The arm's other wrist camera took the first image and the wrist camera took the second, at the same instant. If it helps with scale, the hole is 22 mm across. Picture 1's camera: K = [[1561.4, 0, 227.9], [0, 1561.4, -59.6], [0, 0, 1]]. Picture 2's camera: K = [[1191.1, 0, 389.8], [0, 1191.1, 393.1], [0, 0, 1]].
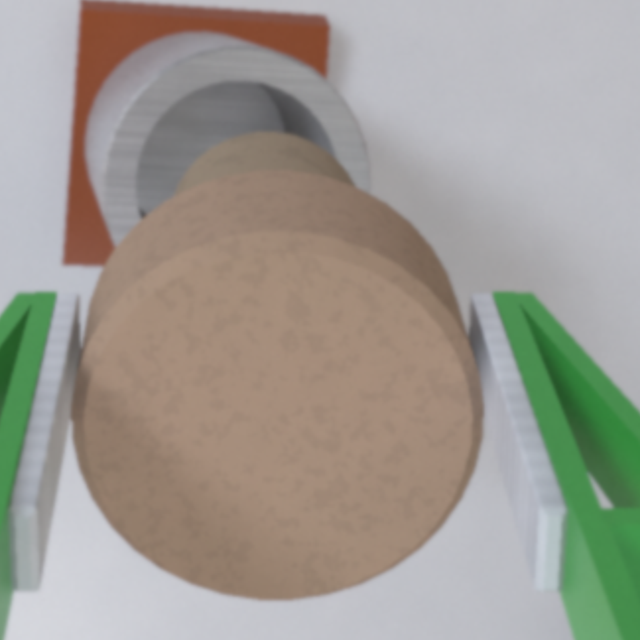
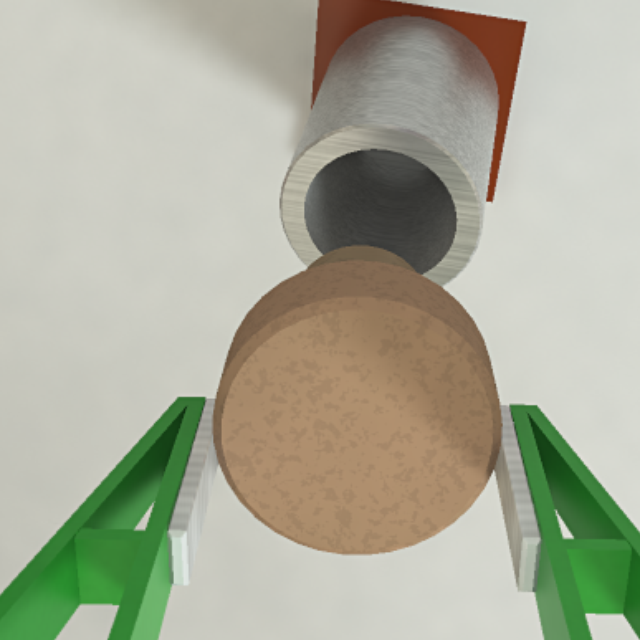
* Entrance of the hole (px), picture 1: [238, 183]
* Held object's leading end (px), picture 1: [266, 222]
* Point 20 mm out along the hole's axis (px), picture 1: [268, 212]
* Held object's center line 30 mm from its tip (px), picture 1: [276, 395]
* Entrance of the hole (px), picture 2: [379, 218]
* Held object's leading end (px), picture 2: [360, 312]
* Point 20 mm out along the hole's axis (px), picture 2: [358, 299]
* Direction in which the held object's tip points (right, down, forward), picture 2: [-0.01, -0.43, 0.91]
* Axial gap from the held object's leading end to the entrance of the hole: 23 mm
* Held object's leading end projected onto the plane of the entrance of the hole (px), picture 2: [384, 216]
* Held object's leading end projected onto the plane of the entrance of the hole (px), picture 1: [231, 187]

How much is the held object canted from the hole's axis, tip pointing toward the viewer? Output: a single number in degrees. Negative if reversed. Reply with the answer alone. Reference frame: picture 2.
-16

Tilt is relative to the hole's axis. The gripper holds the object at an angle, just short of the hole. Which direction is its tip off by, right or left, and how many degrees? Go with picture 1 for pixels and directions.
Right, 8 degrees

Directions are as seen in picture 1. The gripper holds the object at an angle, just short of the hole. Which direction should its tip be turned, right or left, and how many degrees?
Left, 8 degrees
